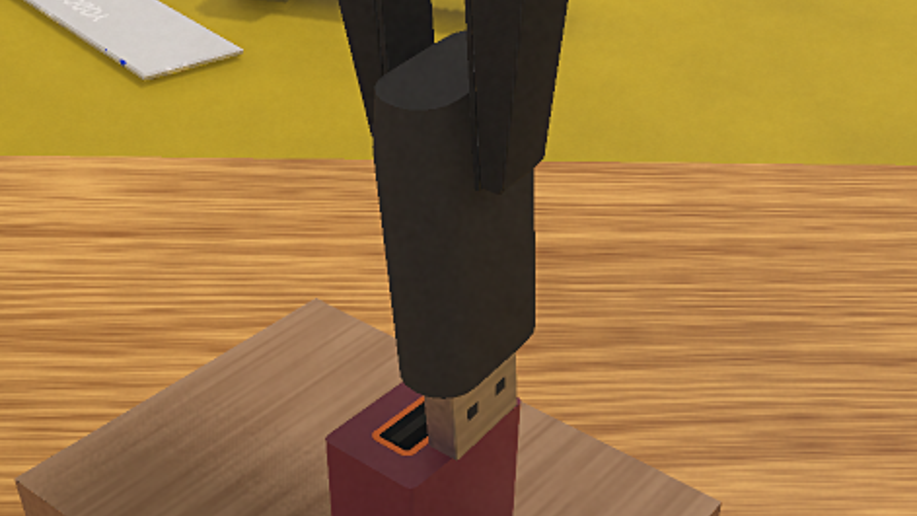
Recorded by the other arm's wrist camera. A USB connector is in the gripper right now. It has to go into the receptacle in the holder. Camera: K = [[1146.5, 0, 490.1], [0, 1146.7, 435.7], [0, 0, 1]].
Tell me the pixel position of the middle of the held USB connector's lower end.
(473, 425)
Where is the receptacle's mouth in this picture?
(425, 419)
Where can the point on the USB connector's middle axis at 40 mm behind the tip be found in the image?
(455, 131)
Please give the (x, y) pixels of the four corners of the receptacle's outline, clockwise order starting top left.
(377, 435), (442, 388), (471, 403), (407, 452)
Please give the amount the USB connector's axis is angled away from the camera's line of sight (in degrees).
45 degrees
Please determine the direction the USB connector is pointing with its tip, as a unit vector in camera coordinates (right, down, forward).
[0.03, 0.70, 0.71]
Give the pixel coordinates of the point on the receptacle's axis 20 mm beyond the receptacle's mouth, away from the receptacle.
(425, 280)
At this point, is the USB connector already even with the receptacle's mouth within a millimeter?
yes
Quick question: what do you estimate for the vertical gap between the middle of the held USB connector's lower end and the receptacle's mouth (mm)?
0.8 mm
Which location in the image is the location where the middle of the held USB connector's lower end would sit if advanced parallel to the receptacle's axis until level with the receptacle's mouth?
(473, 430)
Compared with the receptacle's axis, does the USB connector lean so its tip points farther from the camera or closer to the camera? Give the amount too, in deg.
farther, 5 degrees
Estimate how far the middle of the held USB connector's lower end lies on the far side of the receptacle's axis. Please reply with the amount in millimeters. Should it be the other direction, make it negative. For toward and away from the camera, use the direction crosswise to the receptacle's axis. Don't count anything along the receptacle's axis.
-2.0
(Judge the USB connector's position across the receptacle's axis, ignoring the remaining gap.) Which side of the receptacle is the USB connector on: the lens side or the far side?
the lens side
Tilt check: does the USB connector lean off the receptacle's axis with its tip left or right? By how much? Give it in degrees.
right, 4 degrees
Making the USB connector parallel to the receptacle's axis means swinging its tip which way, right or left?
left
